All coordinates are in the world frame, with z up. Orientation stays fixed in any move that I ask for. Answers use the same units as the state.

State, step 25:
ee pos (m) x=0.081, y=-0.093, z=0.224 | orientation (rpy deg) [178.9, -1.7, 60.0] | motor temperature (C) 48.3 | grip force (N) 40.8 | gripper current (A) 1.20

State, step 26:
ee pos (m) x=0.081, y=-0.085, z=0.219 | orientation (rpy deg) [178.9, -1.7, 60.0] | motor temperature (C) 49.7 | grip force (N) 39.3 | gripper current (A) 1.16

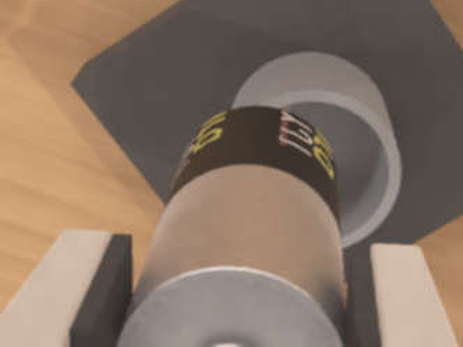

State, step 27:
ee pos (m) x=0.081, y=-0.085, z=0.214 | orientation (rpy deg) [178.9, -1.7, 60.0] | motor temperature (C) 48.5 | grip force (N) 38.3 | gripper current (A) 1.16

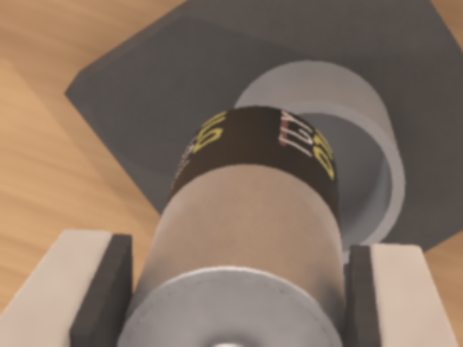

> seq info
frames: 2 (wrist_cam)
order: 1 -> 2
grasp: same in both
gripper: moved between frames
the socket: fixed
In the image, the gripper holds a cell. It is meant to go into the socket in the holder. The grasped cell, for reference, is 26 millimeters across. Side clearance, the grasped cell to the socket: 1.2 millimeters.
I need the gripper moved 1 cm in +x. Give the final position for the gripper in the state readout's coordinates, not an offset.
x=0.091, y=-0.085, z=0.214
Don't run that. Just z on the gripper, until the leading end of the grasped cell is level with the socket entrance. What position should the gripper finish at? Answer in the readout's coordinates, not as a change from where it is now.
x=0.081, y=-0.085, z=0.205
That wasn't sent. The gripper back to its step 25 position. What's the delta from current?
x=0.000, y=-0.008, z=0.010
